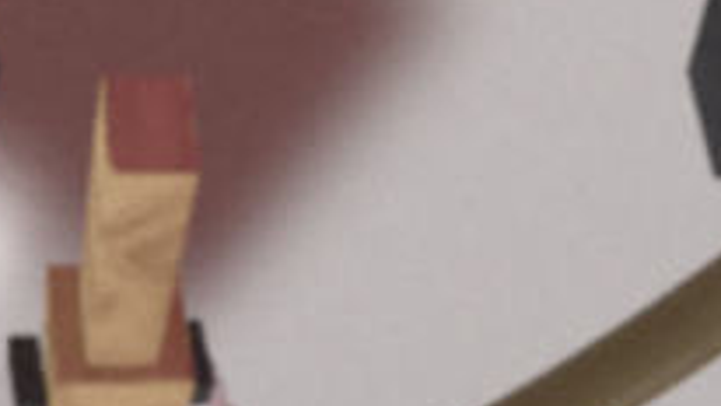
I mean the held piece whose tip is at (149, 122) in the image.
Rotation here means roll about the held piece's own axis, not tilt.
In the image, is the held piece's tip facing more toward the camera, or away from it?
Toward
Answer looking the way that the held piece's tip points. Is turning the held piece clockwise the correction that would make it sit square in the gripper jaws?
Yes
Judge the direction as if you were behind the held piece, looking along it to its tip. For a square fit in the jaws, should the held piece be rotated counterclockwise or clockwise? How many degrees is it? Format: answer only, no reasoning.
4.9 degrees clockwise
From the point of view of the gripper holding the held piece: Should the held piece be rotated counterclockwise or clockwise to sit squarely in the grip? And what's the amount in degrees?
4.9 degrees clockwise
